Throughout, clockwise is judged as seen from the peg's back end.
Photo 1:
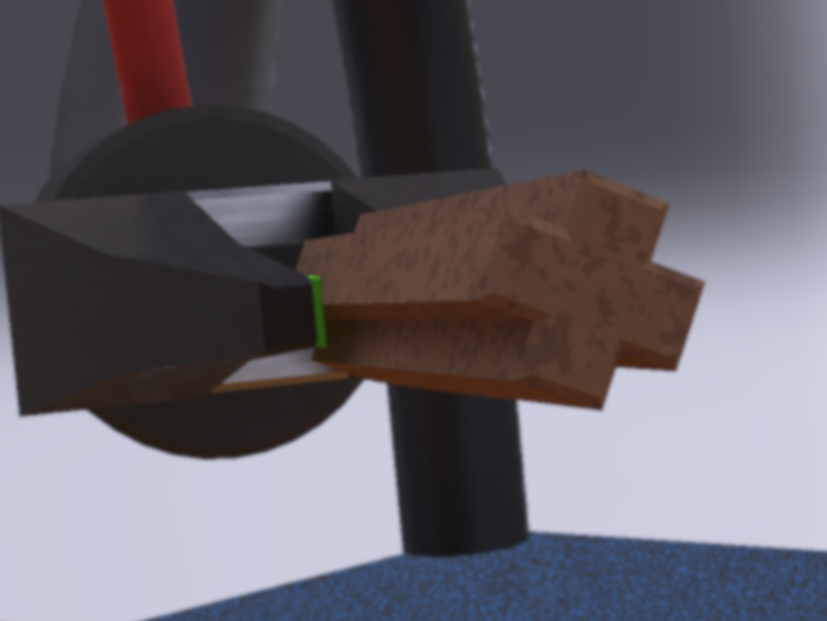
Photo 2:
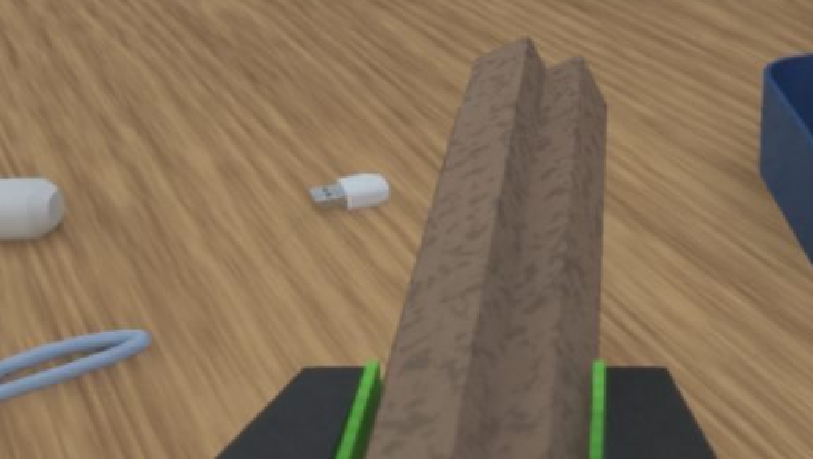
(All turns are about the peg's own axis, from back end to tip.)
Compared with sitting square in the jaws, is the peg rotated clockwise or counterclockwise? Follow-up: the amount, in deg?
24° counterclockwise
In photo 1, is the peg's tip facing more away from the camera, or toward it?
Toward
